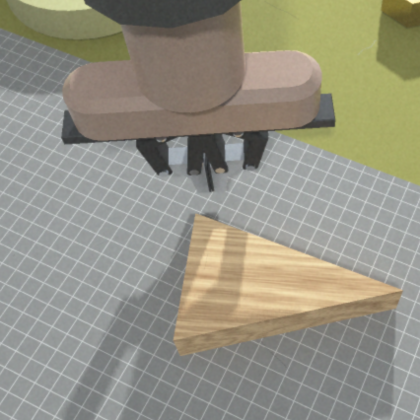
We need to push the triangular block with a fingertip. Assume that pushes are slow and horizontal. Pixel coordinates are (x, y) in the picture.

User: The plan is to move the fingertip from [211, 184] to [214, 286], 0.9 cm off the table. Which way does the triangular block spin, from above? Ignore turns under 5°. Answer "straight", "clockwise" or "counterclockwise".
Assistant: counterclockwise

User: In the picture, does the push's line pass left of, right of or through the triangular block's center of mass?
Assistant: Left of it

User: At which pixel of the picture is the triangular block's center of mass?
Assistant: [257, 288]

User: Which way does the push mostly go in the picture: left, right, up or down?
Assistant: down
